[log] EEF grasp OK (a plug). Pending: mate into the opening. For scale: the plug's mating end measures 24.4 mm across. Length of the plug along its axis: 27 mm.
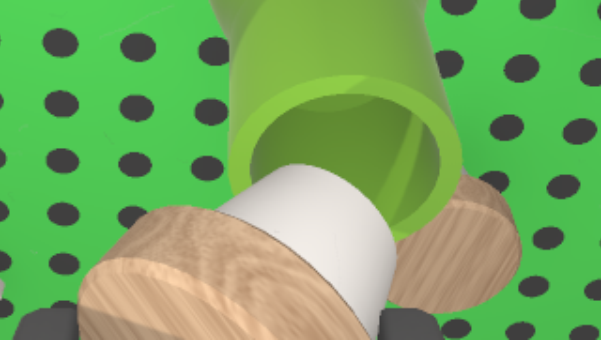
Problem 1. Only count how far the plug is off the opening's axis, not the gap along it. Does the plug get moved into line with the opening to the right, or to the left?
right
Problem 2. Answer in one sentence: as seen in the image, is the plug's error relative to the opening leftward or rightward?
Its error is leftward.
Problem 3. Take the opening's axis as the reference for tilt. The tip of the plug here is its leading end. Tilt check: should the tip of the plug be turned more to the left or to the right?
left
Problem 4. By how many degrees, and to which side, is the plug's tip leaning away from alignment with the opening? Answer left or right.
33 degrees, right
